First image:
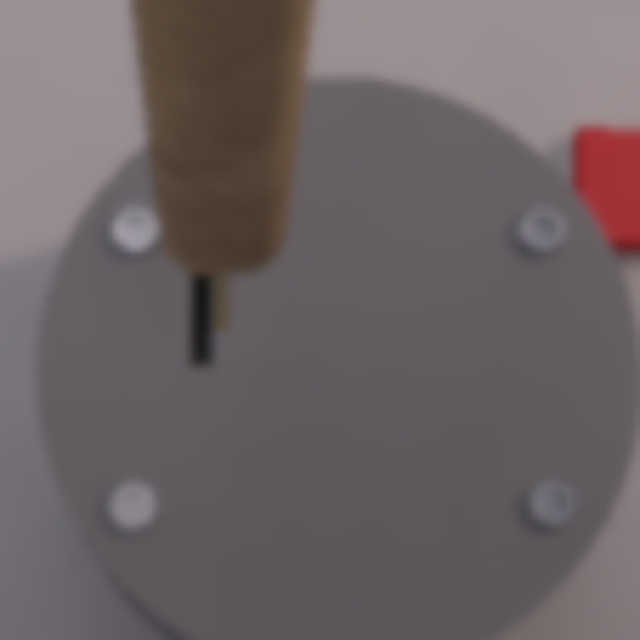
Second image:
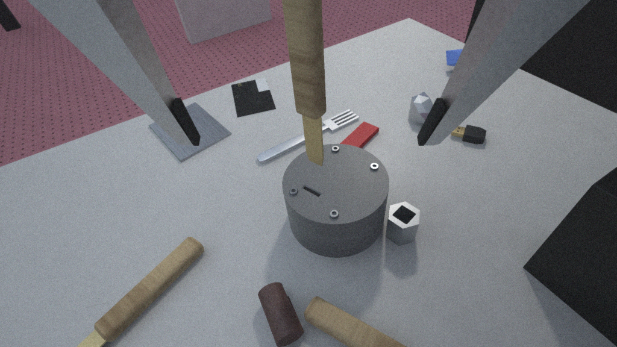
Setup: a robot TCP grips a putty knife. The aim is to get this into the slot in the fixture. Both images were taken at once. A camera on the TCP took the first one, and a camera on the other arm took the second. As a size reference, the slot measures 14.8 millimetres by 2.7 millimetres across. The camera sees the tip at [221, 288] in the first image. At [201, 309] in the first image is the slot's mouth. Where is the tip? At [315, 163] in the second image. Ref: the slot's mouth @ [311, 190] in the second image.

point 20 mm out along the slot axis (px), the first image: [200, 273]
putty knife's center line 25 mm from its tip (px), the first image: [221, 235]
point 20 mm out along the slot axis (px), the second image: [309, 172]
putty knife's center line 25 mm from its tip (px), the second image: [313, 135]
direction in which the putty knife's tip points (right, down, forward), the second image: [0.08, 0.66, 0.74]
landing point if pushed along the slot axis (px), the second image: [318, 190]
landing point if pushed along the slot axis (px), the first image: [220, 339]
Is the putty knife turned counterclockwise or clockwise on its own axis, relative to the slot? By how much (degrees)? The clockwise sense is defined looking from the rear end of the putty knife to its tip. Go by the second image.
counterclockwise, 1 deg
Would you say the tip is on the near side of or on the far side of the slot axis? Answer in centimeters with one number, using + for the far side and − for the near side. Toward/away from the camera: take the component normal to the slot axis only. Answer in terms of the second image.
-0.08
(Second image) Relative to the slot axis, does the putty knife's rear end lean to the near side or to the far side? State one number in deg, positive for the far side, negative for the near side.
-1
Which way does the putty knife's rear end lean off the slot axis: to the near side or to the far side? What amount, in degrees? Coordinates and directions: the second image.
near side, 1 deg
